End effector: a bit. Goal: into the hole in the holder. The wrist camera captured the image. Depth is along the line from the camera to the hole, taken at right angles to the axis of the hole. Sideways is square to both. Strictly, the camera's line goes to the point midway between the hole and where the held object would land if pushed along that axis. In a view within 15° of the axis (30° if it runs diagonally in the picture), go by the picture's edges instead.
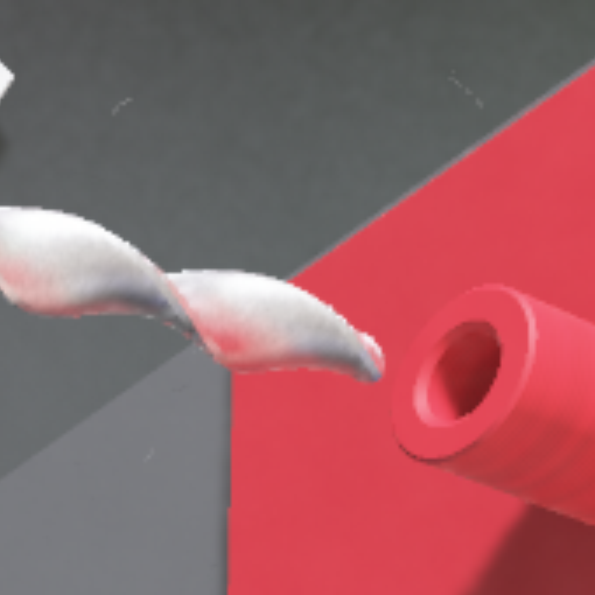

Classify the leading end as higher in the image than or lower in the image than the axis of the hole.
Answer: lower
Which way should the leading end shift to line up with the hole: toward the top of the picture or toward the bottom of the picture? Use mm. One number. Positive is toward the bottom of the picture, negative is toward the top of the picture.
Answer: -1.6
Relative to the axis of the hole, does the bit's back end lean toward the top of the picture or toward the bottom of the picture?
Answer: down
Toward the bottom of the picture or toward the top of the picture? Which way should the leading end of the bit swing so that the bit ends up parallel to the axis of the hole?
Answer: down
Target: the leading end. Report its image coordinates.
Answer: (360, 356)
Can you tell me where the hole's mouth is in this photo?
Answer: (456, 374)
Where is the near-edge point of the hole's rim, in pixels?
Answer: (485, 385)
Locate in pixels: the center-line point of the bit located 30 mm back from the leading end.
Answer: (66, 269)
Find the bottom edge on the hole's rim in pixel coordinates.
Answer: (433, 417)
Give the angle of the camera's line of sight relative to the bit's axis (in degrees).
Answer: 53°
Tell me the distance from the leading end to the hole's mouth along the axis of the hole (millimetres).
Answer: 10.4 mm
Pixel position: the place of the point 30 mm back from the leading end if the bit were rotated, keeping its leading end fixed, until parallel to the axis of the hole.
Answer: (75, 244)
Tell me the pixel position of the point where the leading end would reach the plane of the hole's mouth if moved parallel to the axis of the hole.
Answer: (447, 391)
